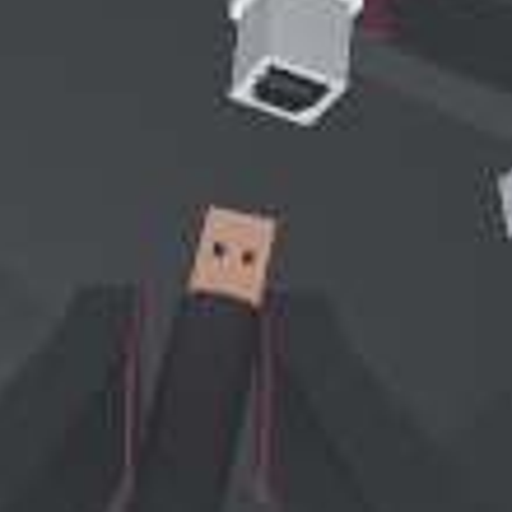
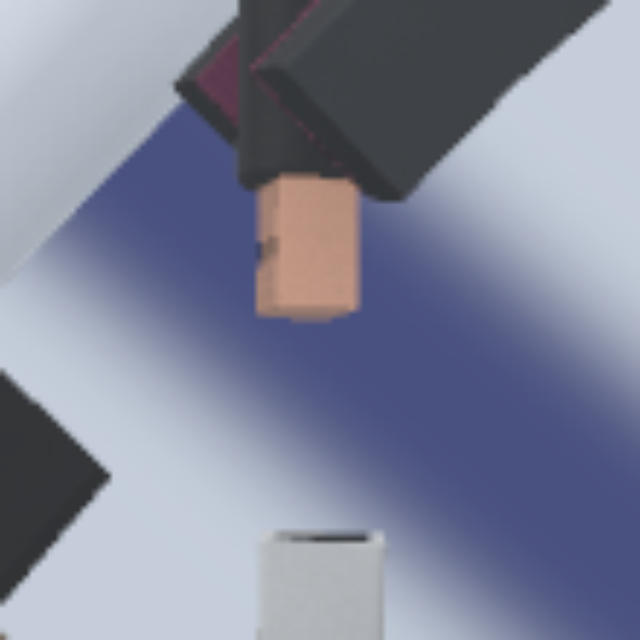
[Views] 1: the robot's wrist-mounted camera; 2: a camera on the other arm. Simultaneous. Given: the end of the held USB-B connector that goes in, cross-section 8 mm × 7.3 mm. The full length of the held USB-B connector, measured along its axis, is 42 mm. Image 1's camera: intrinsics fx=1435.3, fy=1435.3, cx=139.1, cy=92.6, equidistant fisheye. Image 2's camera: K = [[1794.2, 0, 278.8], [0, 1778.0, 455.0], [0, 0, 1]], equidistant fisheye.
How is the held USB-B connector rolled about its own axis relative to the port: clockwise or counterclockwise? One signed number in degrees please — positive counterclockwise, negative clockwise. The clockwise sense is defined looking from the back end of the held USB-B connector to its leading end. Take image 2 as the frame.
21

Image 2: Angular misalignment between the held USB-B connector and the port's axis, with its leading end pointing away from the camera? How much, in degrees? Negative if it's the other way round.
-5

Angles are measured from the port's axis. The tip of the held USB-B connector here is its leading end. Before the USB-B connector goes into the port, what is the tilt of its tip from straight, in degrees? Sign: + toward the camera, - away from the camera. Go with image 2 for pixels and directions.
+5°

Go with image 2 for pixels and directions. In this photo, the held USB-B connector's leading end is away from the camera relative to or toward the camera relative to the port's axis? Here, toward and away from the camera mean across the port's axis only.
away

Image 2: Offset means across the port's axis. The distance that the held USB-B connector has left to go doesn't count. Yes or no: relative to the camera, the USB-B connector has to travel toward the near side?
Yes

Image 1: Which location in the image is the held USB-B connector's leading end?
(240, 227)

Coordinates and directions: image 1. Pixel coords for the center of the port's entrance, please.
(288, 91)

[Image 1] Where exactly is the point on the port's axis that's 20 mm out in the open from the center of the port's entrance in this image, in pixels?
(274, 228)

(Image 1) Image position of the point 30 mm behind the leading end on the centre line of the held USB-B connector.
(186, 457)

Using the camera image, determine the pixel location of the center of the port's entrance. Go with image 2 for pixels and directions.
(322, 537)

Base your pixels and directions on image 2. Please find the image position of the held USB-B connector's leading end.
(305, 313)

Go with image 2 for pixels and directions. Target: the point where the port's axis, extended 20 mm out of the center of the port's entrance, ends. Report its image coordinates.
(327, 314)

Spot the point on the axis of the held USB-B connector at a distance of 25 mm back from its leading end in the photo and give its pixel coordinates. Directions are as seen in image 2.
(305, 50)

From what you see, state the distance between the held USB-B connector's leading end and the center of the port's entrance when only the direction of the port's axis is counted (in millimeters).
20.2 mm

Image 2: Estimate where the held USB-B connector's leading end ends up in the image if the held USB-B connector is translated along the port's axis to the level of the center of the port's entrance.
(300, 533)

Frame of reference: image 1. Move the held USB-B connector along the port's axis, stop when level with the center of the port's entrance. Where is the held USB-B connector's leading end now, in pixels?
(256, 89)
